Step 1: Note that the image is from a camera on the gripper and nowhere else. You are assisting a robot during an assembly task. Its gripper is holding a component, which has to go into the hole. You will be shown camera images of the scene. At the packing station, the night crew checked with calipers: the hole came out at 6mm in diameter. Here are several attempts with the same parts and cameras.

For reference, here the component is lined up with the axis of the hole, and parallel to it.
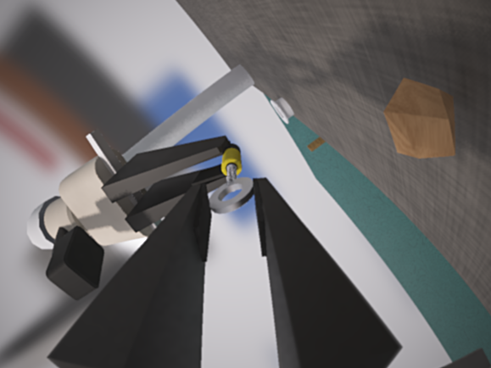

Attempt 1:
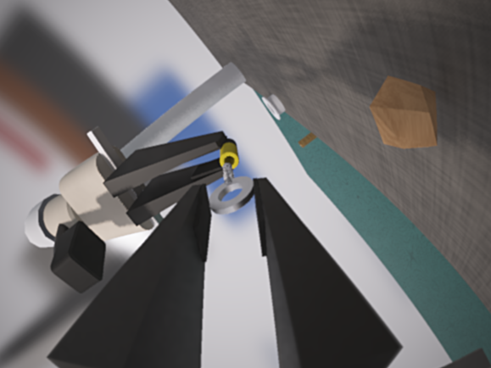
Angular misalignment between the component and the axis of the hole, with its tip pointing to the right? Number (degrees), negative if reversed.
-3
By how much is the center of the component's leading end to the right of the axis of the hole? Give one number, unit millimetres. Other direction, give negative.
-1.4
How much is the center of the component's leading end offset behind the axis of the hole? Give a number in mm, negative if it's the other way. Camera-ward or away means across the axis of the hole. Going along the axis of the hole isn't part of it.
-1.0
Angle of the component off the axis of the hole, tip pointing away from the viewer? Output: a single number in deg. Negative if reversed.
-1
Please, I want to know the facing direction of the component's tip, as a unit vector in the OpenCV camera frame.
[-0.07, -0.50, 0.86]
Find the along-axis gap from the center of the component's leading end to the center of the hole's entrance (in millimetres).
9.8

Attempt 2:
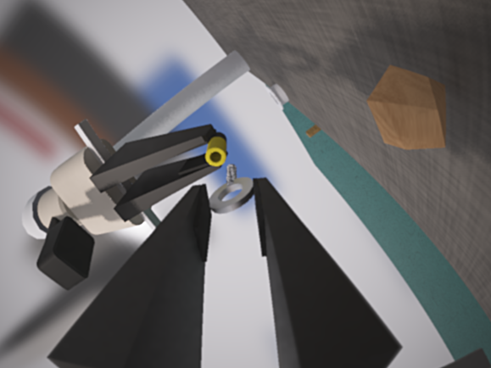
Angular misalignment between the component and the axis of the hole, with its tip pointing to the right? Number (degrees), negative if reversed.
0
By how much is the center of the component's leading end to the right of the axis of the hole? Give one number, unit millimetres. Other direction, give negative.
8.3
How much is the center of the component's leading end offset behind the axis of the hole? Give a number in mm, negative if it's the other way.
5.3
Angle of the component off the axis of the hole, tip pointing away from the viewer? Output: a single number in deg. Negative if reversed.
3
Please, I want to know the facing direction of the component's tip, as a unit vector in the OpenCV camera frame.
[0.01, -0.48, 0.88]
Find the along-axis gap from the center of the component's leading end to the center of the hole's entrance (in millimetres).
1.0

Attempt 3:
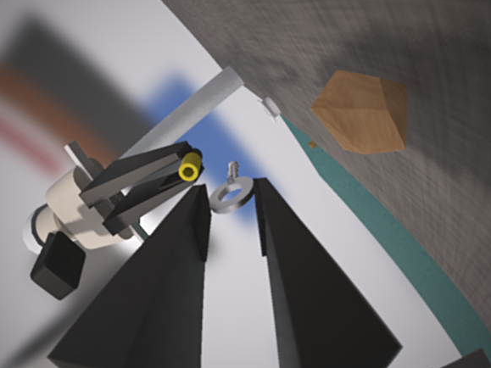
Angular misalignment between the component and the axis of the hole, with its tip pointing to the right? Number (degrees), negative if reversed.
2
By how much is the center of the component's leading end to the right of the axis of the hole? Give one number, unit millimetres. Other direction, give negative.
22.5
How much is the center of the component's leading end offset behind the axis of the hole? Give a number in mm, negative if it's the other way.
-9.7
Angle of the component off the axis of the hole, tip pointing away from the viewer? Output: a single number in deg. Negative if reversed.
-4
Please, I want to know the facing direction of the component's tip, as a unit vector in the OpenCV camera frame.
[0.05, -0.54, 0.84]
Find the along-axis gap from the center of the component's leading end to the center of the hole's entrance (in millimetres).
2.5

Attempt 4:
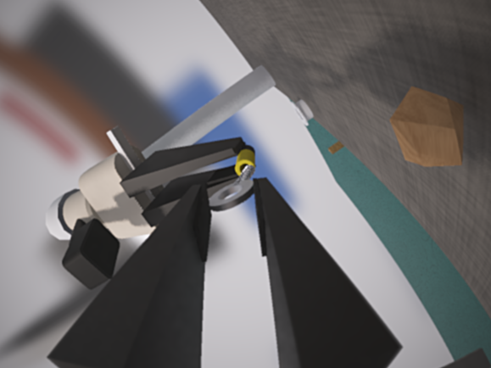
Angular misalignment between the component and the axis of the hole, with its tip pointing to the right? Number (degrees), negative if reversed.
15
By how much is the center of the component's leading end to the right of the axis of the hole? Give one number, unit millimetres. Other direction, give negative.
2.9
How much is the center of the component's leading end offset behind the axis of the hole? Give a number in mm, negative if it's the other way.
-2.7
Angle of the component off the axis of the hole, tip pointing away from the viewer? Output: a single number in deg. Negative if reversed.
-1
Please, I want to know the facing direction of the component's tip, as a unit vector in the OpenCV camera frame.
[0.35, -0.47, 0.81]
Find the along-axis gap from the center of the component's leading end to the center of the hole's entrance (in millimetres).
5.7

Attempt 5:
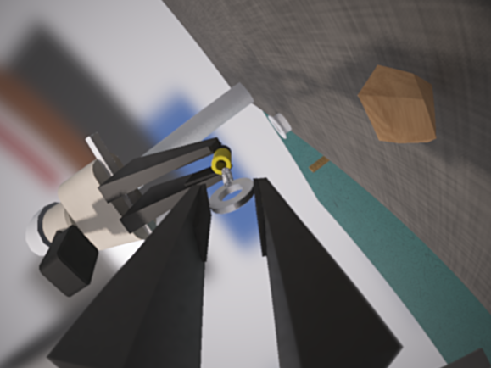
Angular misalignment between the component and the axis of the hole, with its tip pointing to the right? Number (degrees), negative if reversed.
-6
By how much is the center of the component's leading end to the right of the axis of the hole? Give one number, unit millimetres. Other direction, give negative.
3.1
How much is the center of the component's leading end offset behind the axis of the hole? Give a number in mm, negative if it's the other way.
1.4
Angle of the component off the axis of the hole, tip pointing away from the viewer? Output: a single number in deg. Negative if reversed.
0
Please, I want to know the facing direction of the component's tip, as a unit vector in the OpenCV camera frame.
[-0.09, -0.42, 0.90]
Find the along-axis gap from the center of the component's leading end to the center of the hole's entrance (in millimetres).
5.3

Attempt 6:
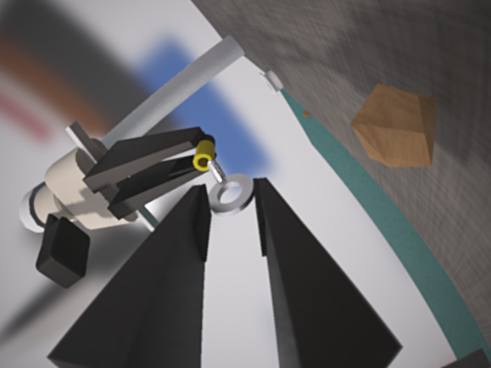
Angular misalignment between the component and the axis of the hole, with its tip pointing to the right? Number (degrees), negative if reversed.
-19
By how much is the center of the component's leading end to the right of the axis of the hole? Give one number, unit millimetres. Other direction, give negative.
4.3
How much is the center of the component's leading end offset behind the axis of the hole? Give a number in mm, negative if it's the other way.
-1.6
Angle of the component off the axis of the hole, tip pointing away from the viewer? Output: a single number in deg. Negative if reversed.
4
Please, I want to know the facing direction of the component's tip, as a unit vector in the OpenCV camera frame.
[-0.34, -0.55, 0.76]
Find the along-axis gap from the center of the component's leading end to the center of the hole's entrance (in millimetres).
2.6

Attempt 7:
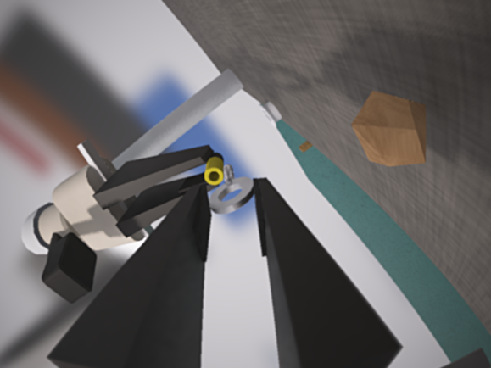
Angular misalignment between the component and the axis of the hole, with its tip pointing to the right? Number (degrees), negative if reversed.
-2
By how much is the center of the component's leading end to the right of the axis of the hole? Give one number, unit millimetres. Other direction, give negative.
7.3
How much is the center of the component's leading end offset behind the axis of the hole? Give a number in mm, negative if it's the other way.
-7.0
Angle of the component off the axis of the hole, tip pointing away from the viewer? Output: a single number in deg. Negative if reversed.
0
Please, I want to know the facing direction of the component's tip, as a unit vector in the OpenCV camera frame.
[-0.06, -0.47, 0.88]
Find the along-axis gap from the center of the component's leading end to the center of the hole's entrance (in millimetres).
5.5
